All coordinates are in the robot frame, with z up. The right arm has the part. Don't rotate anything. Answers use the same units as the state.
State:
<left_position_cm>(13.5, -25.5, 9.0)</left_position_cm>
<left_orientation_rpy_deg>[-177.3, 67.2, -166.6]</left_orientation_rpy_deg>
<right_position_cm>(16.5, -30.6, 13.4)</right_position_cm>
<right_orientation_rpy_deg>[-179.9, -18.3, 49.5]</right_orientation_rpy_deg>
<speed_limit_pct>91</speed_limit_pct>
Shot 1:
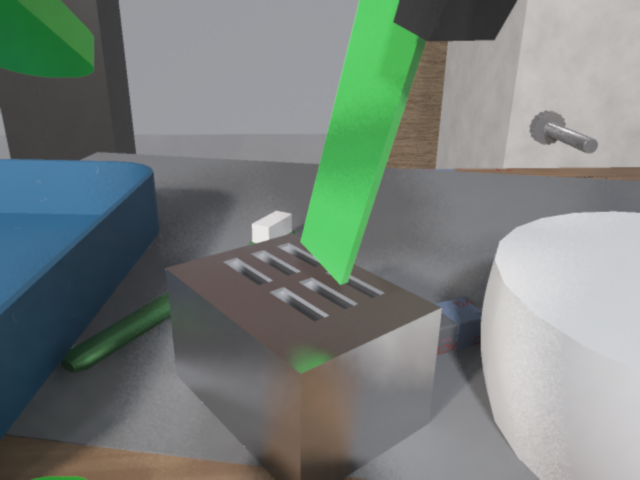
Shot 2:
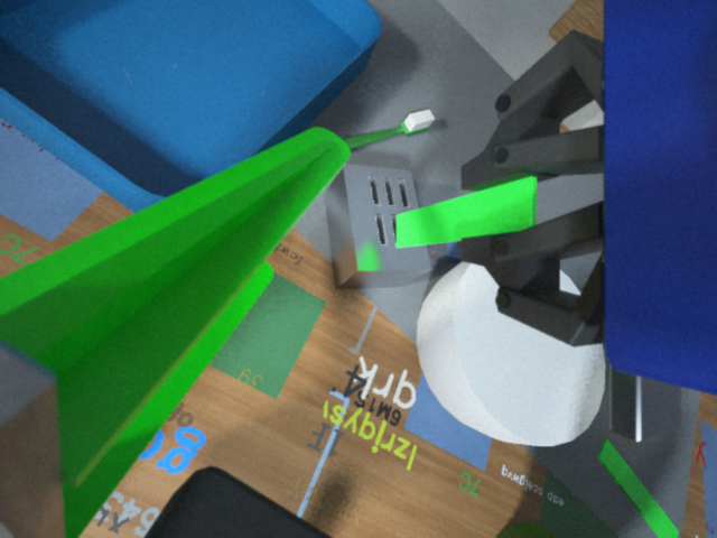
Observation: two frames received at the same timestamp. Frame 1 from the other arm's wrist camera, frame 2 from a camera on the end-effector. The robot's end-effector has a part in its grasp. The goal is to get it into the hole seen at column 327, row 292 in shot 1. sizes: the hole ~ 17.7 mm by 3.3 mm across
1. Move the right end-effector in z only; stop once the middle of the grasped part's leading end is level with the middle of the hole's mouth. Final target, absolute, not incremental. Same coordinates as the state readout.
(16.5, -30.6, 12.0)
